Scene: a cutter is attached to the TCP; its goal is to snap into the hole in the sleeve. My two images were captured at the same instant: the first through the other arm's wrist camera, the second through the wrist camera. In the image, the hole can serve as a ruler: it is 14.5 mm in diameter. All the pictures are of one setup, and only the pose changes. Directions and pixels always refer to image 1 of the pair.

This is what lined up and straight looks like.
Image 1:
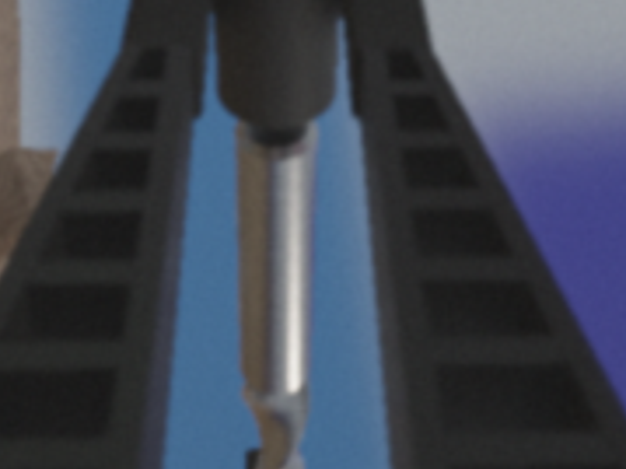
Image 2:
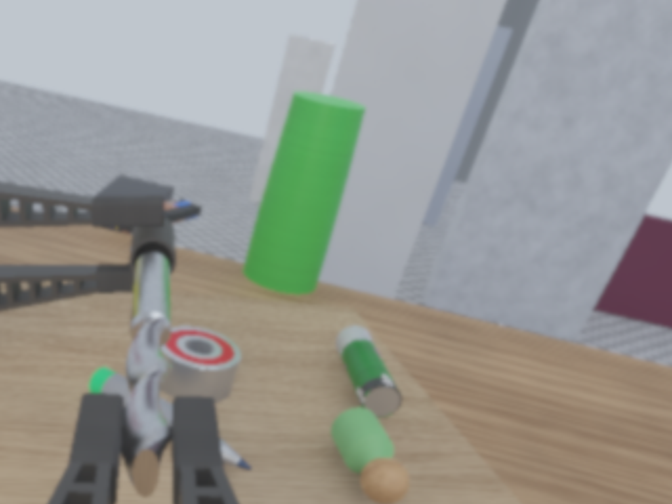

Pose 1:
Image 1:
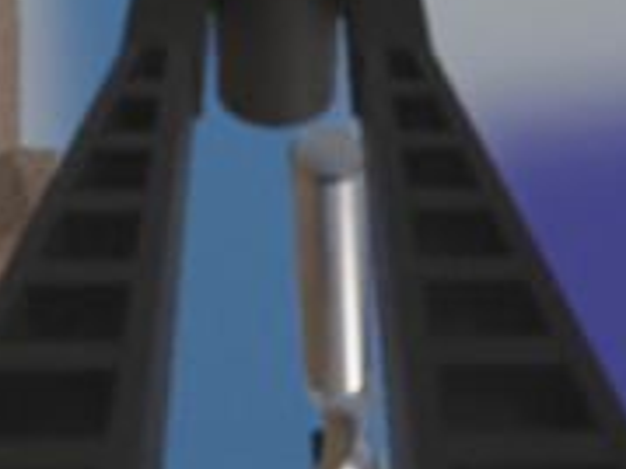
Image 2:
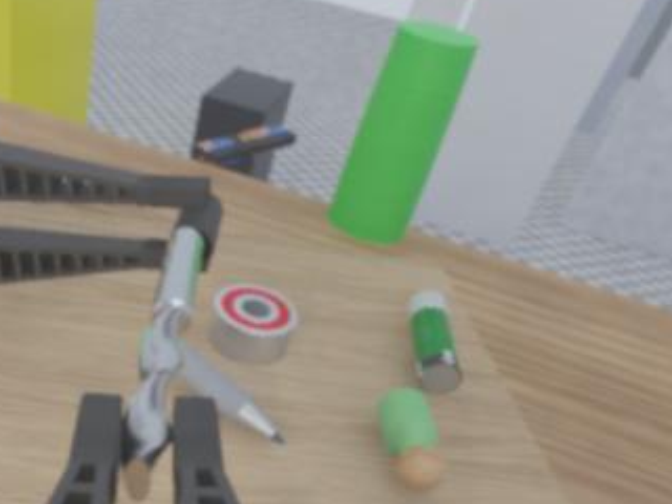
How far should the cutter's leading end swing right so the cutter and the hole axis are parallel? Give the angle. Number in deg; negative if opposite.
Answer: 3
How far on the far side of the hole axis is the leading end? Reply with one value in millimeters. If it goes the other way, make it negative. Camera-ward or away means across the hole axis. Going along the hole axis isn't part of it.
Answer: 0.2
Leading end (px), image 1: x=327, y=148
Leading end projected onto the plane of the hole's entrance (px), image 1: x=329, y=86

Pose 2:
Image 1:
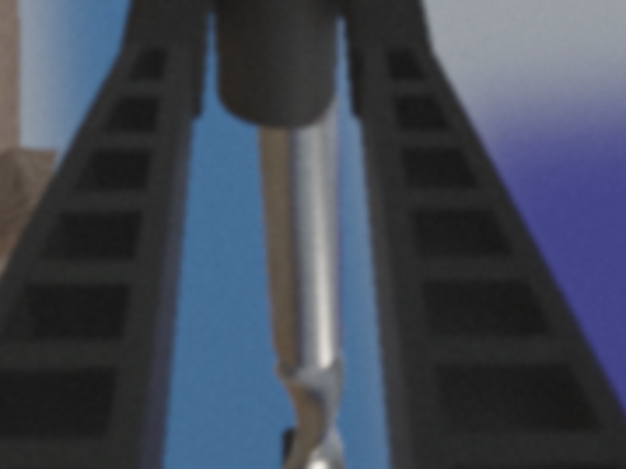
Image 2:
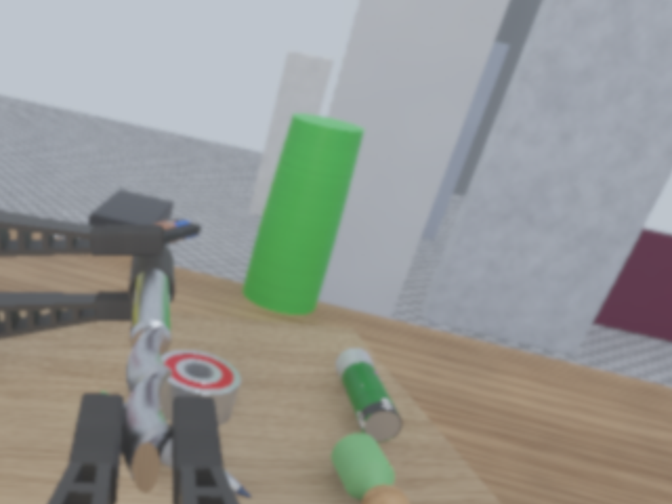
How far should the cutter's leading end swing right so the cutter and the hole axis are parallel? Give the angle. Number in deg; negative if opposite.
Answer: 3
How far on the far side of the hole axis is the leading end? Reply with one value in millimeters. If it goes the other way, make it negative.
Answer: 0.3
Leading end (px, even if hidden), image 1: x=296, y=93
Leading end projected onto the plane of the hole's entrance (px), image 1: x=297, y=85
